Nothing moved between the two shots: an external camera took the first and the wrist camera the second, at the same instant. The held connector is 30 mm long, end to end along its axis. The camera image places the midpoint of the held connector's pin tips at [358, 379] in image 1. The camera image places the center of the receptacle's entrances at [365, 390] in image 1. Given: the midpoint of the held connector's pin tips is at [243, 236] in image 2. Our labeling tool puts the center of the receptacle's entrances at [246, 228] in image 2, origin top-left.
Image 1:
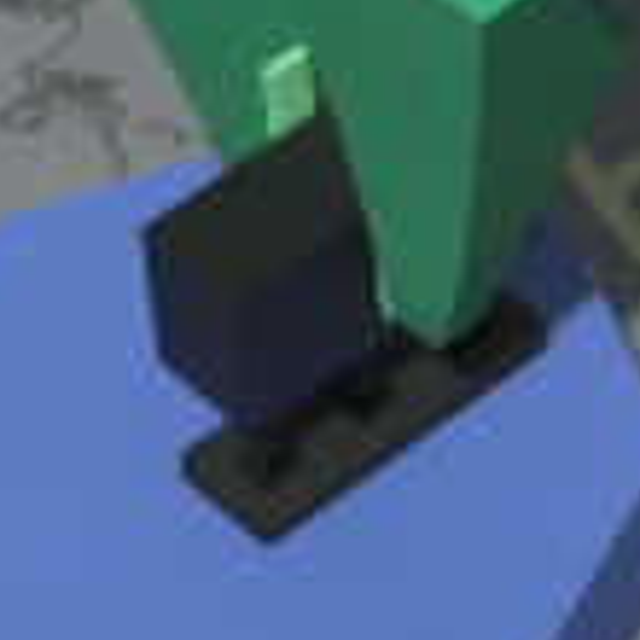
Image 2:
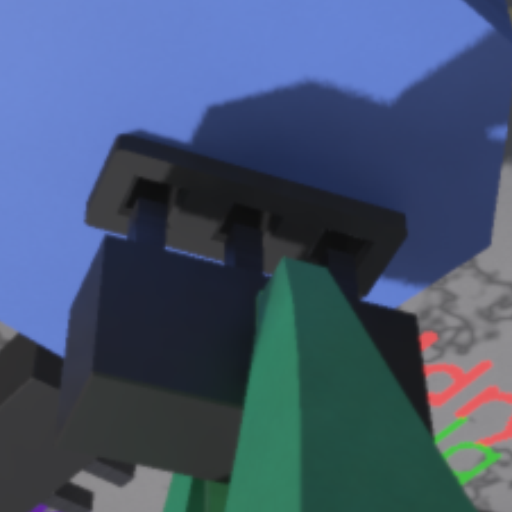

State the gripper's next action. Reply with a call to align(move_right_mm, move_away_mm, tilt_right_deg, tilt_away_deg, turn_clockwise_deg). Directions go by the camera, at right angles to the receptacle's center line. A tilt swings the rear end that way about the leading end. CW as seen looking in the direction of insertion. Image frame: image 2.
align(0.4, 0.4, -1, 0, 0)
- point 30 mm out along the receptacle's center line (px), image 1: [341, 172]
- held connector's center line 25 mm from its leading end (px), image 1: [340, 197]
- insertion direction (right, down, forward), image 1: [0.05, 0.61, 0.79]
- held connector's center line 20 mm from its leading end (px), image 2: [245, 372]
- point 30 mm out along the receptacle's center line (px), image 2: [247, 438]
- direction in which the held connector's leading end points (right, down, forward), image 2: [-0.02, -0.63, 0.78]
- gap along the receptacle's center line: 2 mm
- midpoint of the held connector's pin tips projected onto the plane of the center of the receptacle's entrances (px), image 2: [243, 225]
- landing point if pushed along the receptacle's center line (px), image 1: [359, 391]
